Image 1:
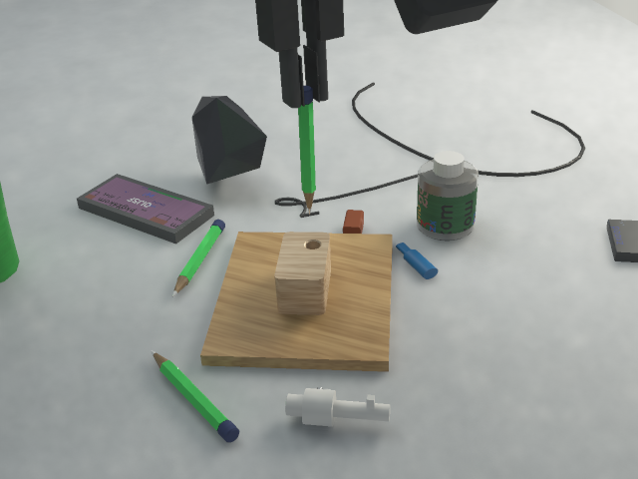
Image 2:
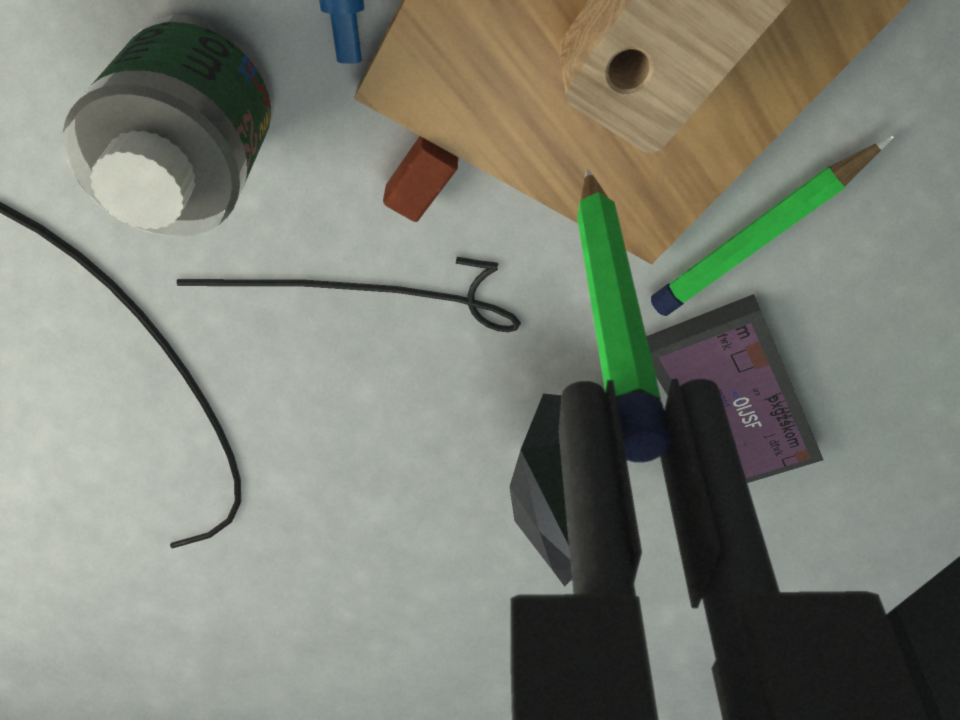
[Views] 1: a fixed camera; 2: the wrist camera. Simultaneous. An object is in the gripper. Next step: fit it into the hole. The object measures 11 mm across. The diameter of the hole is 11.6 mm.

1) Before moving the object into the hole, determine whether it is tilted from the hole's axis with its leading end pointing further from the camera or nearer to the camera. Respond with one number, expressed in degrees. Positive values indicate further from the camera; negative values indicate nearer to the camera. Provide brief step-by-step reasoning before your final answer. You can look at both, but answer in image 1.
If it were straight, the object would be seen about 58° from end-on
It's seen about 57° from end-on
Its rear end leans 58 - 57 = 1° nearer to the camera, so its leading end points further from the camera
Answer: 1

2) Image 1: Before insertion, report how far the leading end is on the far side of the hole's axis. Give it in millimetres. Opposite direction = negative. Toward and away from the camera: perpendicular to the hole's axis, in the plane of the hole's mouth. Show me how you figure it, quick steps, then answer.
Image 1: leading end at [309, 213], hole at [312, 244]
Image 2: leading end at [587, 170], hole at [629, 71]
Let g be the gap along the axis, d the offset away from image 1's camera, and s the offset to the right in image 1
s ≈ -1.2 mm
In image 1 it looks 24.2 mm out along the axis: 0.83 g + 0.56 d = 24.2
In image 2 it looks -19.9 mm across the axis (right is positive): -0.76 d - 0.64 s = -19.9
Solving: g = 10.8 mm, d = 27.2 mm
Answer: 27.2
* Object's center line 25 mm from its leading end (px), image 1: [308, 186]
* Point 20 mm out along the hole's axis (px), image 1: [311, 222]
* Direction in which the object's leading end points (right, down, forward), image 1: [0.03, 0.82, 0.57]
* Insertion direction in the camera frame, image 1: [0.04, 0.83, 0.56]
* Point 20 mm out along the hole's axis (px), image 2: [640, 103]
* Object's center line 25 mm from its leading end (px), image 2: [597, 216]
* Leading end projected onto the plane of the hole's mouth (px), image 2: [584, 152]
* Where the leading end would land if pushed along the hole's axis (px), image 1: [310, 225]

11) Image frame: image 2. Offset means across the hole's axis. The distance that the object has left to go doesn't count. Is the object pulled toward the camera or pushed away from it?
pushed

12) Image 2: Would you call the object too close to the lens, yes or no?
No

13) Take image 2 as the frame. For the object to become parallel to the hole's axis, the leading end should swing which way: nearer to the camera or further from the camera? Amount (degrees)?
Nearer, 1 degree

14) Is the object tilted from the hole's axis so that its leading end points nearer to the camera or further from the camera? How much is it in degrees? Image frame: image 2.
Further, 1 degree
